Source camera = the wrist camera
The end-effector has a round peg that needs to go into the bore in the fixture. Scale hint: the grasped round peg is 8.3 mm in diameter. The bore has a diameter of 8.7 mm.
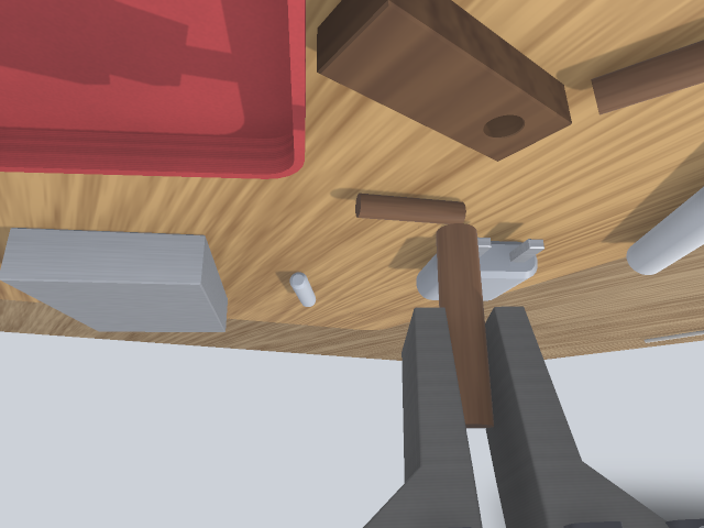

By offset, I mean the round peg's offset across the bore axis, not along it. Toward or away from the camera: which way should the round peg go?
Away from the camera
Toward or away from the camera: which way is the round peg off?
Toward the camera
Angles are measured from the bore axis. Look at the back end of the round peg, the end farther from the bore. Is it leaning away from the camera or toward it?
Toward it
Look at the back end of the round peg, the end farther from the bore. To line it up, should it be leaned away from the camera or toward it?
Away
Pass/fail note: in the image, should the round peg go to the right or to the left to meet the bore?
To the right
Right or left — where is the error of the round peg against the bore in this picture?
Left
